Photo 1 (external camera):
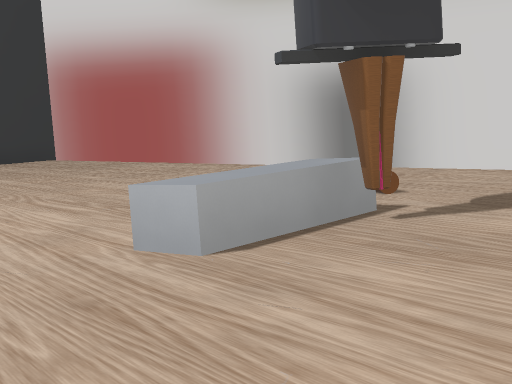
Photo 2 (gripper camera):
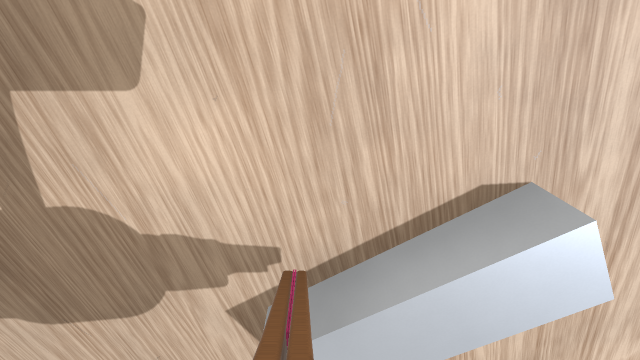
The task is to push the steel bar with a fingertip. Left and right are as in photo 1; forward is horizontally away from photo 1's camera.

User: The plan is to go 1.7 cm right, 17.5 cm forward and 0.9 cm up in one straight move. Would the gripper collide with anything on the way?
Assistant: Yes.
